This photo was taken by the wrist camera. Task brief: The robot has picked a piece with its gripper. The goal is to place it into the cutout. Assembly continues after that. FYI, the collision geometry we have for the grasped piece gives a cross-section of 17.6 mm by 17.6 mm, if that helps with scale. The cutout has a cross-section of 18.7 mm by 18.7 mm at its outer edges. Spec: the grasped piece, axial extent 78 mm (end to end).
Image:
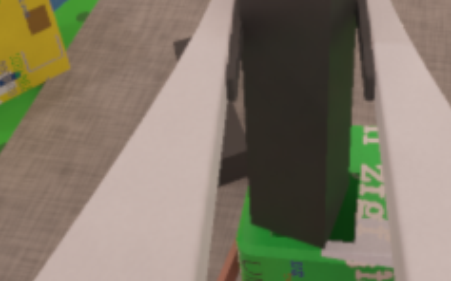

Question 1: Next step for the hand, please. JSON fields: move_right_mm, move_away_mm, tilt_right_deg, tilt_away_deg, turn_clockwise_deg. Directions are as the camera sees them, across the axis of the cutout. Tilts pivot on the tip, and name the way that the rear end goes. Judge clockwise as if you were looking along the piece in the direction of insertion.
{"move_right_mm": 3.8, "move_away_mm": 0.4, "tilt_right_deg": -3, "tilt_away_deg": 1, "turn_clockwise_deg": -13}
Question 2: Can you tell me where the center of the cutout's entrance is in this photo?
(317, 203)
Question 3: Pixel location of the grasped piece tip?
(300, 204)
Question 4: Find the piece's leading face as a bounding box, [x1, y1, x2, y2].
[250, 163, 348, 249]
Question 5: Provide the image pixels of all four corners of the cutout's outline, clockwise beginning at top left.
(283, 167), (360, 172), (355, 243), (270, 236)
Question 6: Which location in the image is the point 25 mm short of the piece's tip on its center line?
(300, 126)
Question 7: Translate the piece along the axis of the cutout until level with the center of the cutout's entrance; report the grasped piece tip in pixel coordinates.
(300, 206)
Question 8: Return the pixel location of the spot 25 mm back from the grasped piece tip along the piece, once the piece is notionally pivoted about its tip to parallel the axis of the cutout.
(294, 125)
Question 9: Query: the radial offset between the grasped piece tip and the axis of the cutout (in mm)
3.8
